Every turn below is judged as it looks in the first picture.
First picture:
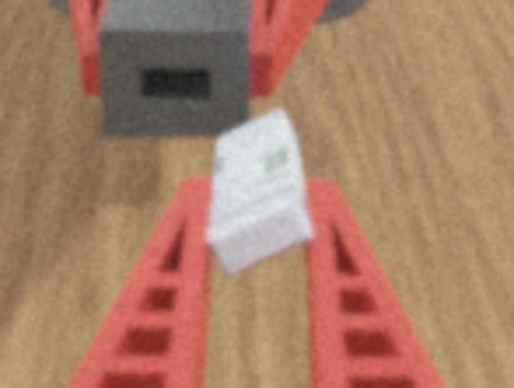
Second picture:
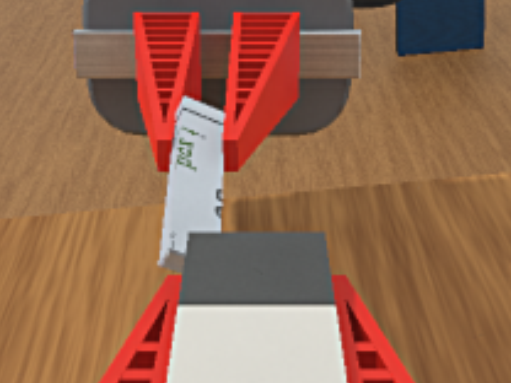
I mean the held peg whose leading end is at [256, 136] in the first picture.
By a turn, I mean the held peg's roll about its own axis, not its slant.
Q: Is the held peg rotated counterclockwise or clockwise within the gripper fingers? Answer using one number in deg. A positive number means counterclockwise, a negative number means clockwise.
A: 26.2
